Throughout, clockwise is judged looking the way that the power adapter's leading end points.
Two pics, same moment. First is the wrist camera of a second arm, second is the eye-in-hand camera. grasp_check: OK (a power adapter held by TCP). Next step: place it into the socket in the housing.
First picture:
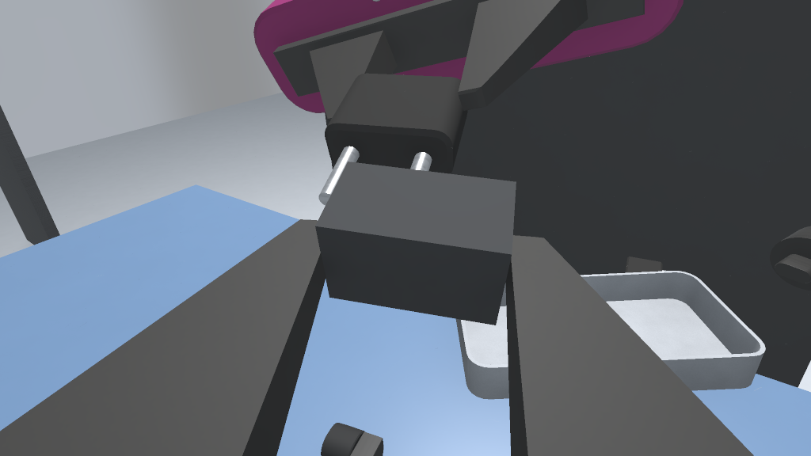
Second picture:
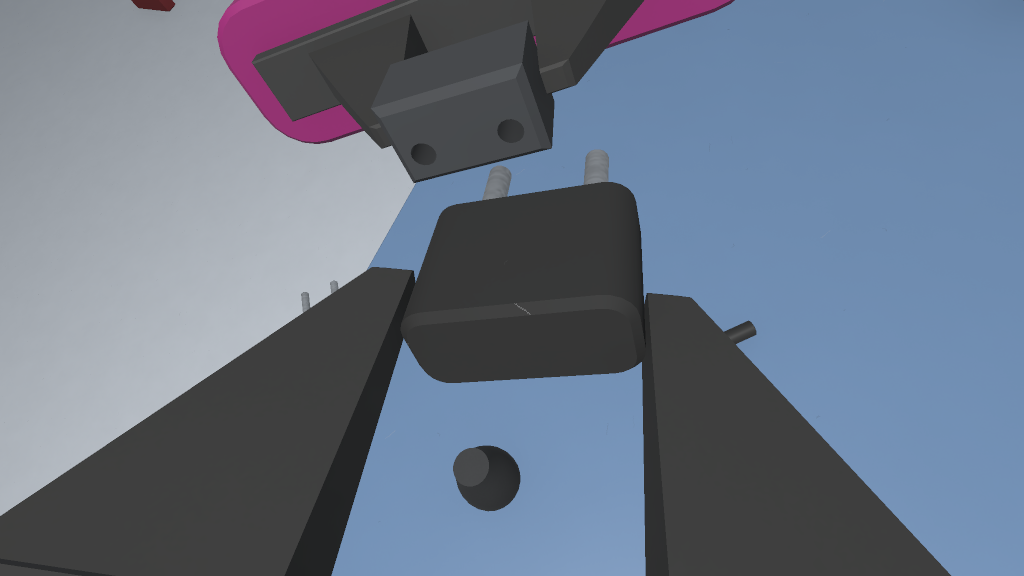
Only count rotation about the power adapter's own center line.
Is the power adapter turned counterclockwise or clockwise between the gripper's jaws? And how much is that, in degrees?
16° counterclockwise

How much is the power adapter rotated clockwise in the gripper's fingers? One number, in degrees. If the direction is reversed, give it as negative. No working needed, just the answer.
-16
